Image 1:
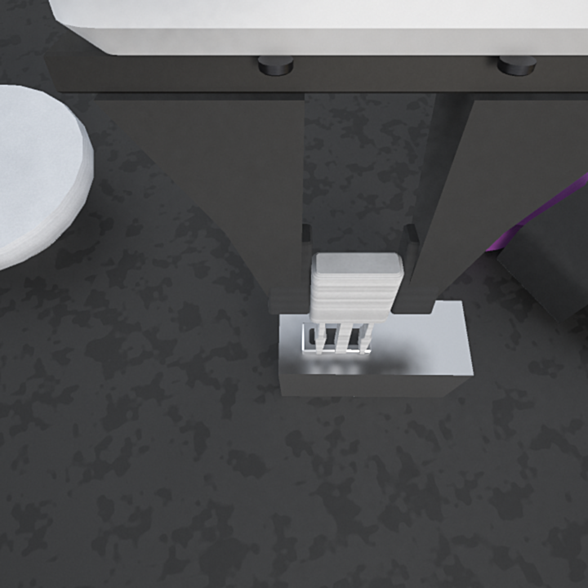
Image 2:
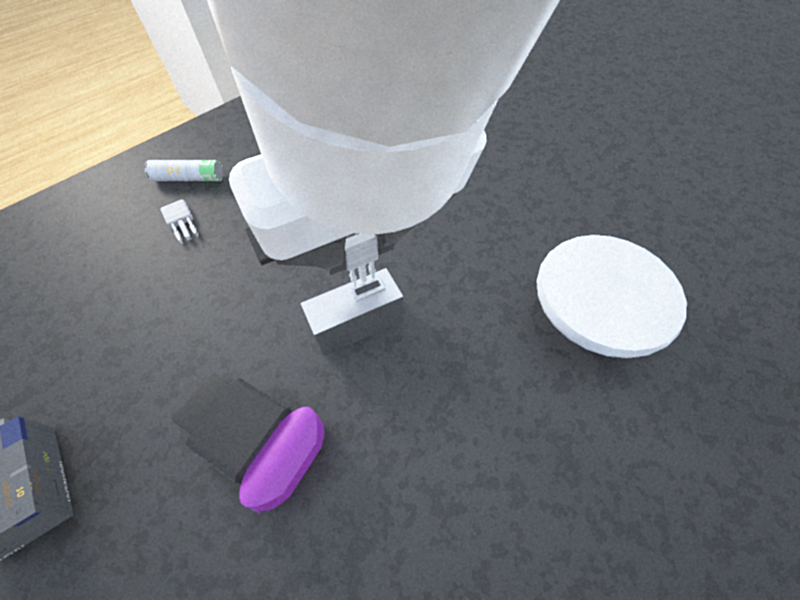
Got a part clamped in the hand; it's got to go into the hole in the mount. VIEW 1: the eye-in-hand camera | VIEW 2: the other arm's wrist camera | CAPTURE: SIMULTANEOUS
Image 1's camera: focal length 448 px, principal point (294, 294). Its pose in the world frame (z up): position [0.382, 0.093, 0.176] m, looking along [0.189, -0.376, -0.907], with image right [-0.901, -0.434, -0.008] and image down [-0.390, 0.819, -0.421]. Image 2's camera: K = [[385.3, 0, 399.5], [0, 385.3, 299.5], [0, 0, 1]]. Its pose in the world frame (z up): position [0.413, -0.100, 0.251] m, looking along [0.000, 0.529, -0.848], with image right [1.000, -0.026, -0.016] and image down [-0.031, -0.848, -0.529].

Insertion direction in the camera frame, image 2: [0.02, 0.53, 0.85]
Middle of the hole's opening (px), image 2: (367, 287)
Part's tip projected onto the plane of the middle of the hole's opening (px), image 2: (363, 282)
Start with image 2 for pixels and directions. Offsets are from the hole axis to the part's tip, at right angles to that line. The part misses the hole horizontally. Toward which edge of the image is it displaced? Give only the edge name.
left
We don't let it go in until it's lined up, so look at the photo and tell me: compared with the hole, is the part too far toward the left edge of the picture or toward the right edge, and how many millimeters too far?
Toward the left edge, 2.0 mm
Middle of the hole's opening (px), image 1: (336, 336)
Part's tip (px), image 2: (363, 279)
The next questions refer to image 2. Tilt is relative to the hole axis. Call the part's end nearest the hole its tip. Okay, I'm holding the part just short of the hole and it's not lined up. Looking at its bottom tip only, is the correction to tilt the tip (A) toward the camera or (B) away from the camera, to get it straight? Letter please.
A
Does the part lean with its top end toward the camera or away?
toward
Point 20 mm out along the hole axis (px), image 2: (364, 269)
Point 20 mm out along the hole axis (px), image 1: (341, 312)
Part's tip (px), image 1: (339, 347)
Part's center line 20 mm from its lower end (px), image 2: (361, 263)
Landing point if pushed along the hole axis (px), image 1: (339, 350)
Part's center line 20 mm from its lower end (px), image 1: (346, 317)
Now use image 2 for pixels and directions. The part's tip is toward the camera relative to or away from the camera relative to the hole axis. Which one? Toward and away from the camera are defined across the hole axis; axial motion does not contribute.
Away
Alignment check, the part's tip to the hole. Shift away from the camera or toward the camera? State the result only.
Toward
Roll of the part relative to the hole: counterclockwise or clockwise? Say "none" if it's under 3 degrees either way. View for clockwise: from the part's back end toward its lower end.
none
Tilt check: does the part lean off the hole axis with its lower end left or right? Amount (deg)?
Left, 1 degree
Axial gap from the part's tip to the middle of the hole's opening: 3.5 mm
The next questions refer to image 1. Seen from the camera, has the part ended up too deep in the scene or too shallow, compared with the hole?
Too shallow
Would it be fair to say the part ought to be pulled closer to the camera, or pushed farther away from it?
pushed
